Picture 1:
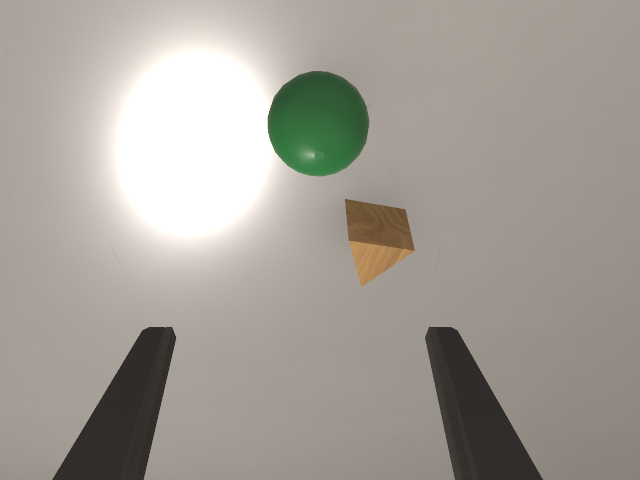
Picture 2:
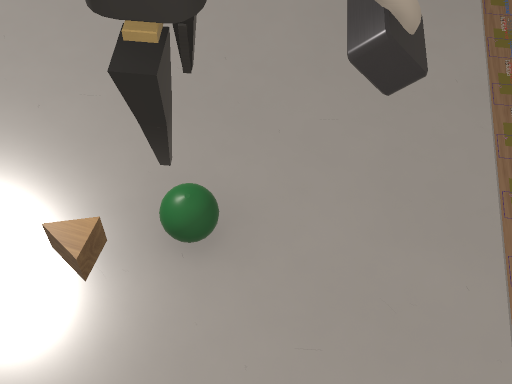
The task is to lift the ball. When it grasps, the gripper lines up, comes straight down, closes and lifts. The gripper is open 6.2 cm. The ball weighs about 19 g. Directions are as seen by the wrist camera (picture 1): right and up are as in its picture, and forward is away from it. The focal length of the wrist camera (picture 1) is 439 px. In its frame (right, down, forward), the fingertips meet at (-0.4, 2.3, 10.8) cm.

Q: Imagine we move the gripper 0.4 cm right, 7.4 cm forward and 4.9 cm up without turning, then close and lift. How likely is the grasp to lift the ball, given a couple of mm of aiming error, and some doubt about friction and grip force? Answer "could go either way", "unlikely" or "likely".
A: unlikely
